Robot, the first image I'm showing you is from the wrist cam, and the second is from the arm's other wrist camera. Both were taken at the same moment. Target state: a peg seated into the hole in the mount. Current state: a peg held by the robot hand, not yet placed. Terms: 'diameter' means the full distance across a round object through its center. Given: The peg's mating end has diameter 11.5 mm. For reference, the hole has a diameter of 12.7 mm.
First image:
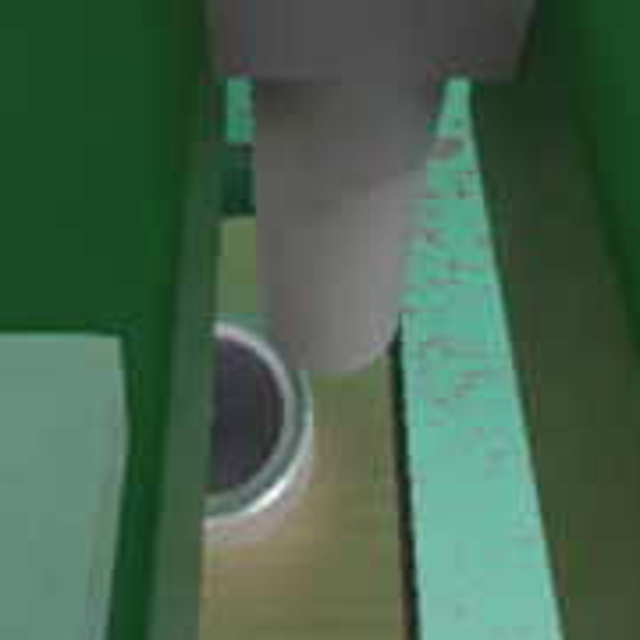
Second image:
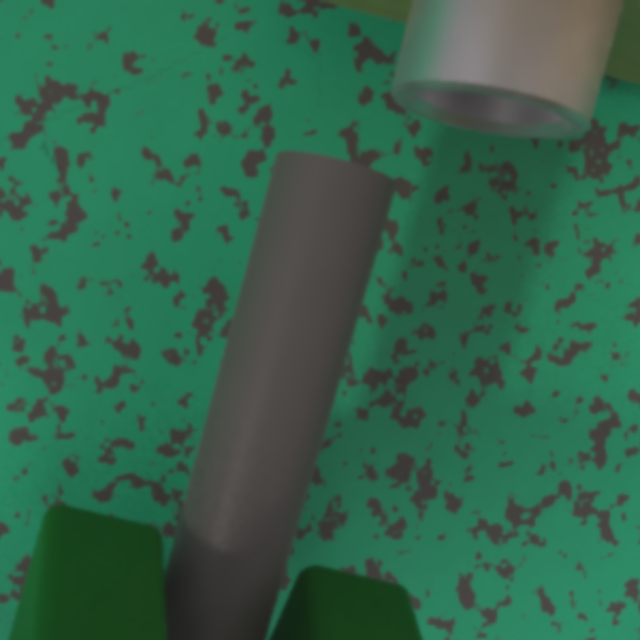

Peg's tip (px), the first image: (330, 302)
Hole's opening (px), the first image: (207, 410)
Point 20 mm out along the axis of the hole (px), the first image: (182, 333)
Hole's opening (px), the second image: (486, 114)
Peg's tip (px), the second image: (336, 169)
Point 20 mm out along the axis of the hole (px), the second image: (426, 344)
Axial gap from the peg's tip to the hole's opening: 6.3 mm
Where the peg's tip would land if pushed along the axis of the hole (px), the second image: (353, 97)
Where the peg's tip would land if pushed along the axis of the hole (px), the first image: (331, 327)
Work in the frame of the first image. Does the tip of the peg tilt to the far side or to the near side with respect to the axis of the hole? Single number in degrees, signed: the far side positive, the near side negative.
0.7
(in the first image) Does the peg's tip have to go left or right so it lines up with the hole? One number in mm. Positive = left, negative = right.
11.4
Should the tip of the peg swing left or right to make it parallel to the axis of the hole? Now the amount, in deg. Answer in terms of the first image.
Right, 2.4 degrees
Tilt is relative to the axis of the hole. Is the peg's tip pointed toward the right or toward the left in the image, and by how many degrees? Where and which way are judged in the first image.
Toward the left, 2.4°
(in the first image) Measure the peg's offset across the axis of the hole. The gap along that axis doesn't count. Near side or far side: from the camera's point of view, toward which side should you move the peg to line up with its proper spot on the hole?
Near side
